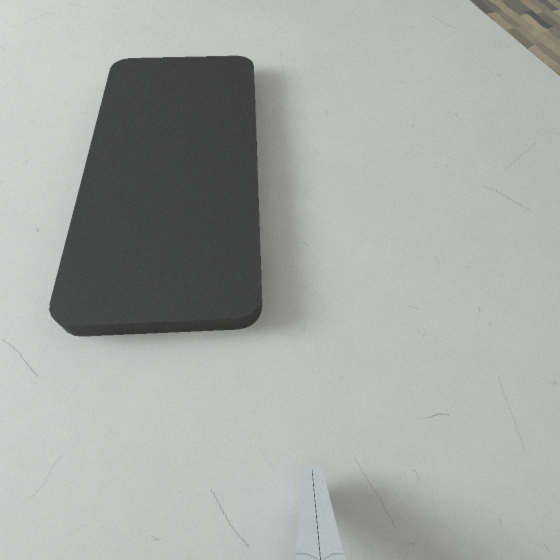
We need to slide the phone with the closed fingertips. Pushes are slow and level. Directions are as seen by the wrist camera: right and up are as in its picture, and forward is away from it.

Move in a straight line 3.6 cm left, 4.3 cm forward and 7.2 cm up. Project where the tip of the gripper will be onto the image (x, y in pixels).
(210, 243)

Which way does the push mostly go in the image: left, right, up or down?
up

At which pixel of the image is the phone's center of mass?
(174, 168)

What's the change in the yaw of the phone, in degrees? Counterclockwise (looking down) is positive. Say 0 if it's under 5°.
0
